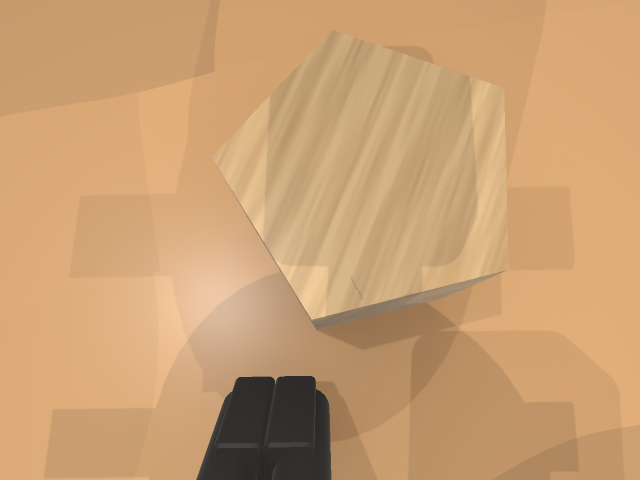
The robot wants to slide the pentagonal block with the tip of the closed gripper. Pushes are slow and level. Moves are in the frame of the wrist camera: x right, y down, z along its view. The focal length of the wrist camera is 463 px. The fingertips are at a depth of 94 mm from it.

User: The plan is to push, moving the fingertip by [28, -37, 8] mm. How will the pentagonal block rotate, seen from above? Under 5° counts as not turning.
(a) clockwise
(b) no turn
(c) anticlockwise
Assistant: c
